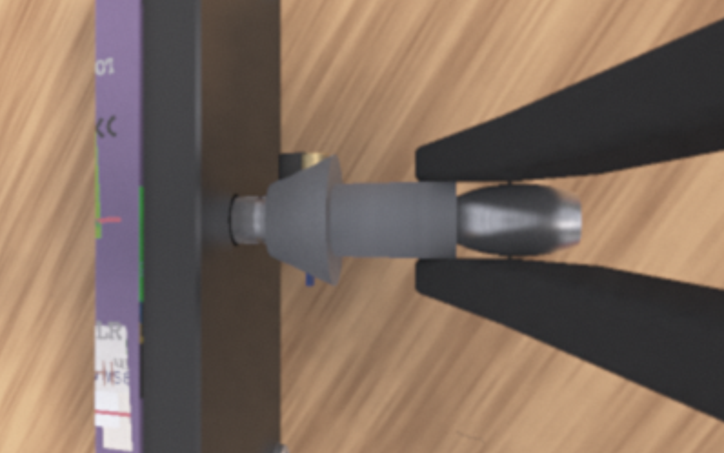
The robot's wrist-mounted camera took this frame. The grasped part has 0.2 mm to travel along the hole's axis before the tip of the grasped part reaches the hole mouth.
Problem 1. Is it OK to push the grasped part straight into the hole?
Yes. It's lined up and straight, so guide it straight in.
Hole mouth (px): (236, 220)
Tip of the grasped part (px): (237, 220)
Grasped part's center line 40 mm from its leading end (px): (511, 220)
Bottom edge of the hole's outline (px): (236, 246)
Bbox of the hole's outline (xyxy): [228, 194, 243, 246]
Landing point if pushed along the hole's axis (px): (236, 220)
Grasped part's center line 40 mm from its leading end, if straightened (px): (511, 220)
